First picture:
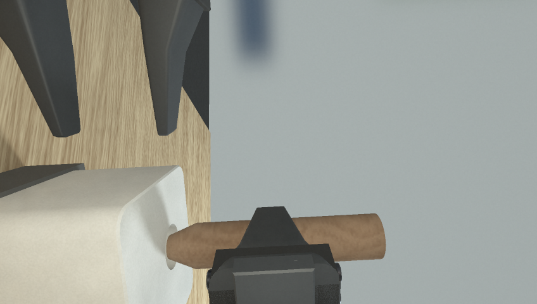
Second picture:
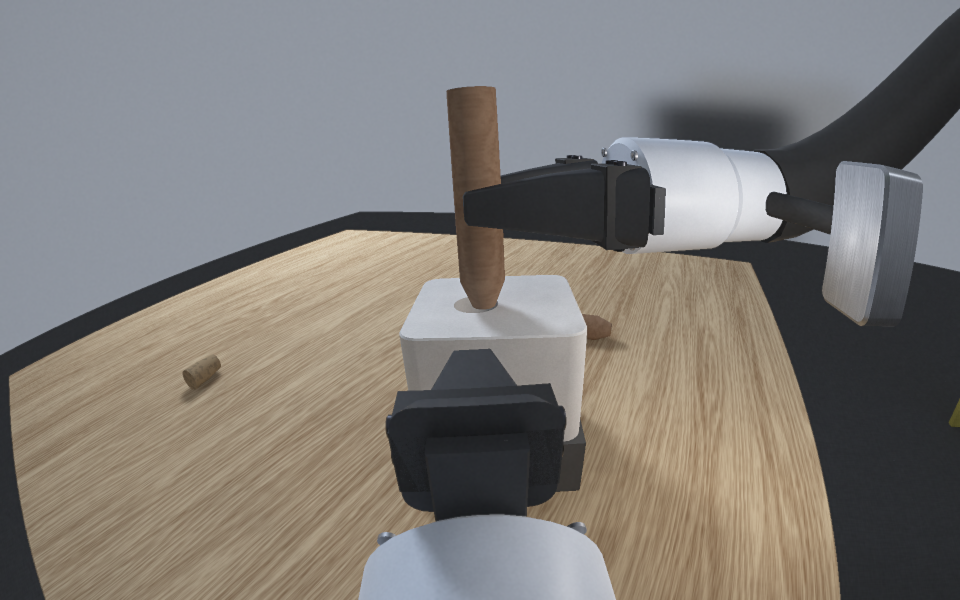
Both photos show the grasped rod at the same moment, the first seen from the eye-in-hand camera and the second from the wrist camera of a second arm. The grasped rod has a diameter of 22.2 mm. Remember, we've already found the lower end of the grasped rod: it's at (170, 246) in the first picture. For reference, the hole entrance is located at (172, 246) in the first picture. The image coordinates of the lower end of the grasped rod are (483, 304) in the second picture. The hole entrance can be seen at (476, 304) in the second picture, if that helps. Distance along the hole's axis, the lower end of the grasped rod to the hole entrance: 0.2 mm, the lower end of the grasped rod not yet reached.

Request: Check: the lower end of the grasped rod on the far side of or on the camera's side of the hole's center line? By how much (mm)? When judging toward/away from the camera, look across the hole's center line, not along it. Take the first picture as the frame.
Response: camera's side, 4.4 mm
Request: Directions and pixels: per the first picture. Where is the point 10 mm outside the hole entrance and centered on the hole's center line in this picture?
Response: (191, 245)
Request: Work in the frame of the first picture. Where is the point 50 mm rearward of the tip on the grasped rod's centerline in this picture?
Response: (269, 241)
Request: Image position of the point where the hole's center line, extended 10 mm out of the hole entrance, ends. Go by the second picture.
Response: (474, 285)
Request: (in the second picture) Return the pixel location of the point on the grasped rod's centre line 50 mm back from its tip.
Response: (478, 205)
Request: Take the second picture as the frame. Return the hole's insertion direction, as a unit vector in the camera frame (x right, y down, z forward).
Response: [0.06, 0.93, 0.37]
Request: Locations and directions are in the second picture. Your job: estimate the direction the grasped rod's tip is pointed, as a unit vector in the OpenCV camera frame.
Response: [0.06, 0.93, 0.37]
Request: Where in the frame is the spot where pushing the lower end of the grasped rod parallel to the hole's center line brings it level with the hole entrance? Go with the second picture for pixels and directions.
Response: (483, 305)
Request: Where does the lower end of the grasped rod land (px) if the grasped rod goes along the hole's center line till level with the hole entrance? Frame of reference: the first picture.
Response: (169, 246)
